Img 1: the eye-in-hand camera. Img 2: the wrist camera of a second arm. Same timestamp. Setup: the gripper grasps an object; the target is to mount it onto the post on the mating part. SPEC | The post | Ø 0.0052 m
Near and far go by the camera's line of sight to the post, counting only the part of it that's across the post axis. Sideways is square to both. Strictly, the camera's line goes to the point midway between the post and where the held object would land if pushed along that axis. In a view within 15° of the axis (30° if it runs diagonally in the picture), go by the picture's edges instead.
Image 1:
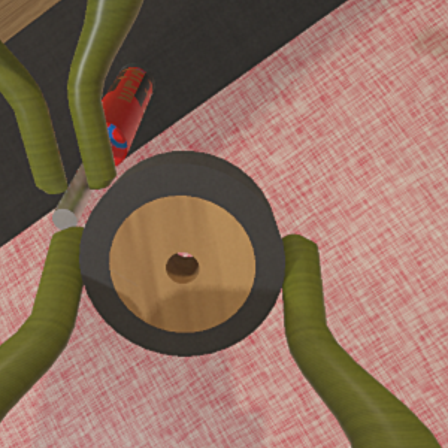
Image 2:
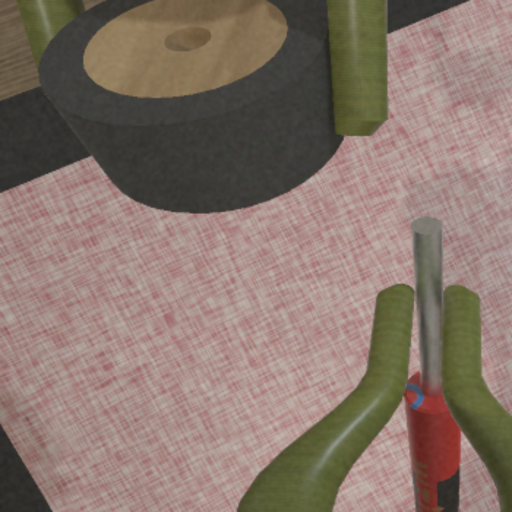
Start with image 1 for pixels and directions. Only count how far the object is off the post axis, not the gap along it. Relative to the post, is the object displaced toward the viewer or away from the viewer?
Toward the viewer

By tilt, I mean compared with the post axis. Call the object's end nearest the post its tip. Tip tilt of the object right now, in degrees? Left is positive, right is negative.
-4°

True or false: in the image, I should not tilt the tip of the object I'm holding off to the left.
False

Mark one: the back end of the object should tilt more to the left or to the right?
right

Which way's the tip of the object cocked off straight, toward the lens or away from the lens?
Away

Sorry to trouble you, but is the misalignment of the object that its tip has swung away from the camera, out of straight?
Yes

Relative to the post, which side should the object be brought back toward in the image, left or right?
Left

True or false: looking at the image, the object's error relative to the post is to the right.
True
